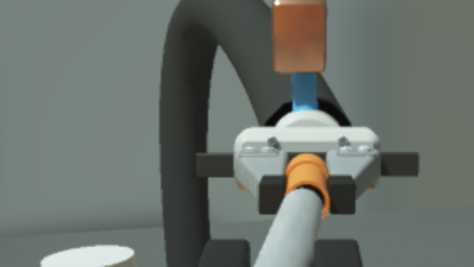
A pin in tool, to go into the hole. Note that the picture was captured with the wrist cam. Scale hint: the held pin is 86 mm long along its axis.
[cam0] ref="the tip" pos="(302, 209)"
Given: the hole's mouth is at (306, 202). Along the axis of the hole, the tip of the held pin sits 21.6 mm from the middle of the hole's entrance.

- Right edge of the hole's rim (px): (325, 202)
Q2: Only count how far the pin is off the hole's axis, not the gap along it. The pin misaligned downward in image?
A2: No
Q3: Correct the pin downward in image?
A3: Yes
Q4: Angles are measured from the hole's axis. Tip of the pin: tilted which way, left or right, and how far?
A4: 3° to the right
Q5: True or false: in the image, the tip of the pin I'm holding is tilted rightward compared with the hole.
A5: True
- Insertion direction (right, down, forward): [0.01, -0.24, 0.97]
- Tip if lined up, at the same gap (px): (306, 216)
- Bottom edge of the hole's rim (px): (306, 221)
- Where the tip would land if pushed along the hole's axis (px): (302, 195)
